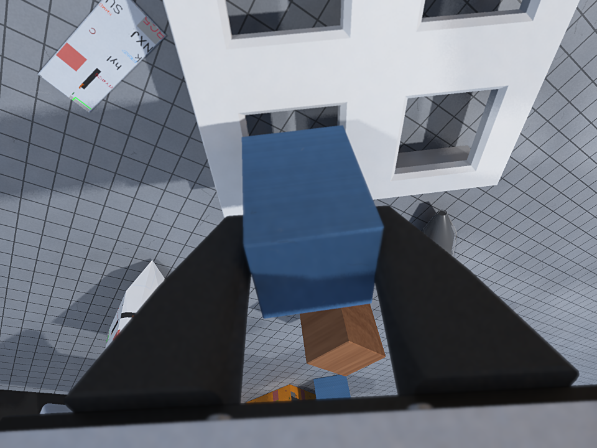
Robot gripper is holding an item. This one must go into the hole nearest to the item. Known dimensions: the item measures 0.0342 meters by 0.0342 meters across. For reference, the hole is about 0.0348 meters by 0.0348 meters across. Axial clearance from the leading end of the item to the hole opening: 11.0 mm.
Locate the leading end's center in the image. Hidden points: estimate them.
(295, 171)

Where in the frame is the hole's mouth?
(296, 154)

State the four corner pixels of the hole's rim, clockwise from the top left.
(244, 117), (341, 107), (338, 183), (257, 193)

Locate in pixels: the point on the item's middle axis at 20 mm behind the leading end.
(302, 207)

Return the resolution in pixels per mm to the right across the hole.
2.6

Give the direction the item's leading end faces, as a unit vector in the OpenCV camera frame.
[-0.13, -0.71, 0.69]

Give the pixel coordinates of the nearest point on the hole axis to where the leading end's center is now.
(299, 170)

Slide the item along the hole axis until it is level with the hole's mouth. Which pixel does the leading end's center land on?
(292, 154)

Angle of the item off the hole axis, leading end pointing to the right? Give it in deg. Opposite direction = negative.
0

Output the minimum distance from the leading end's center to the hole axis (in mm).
1.4
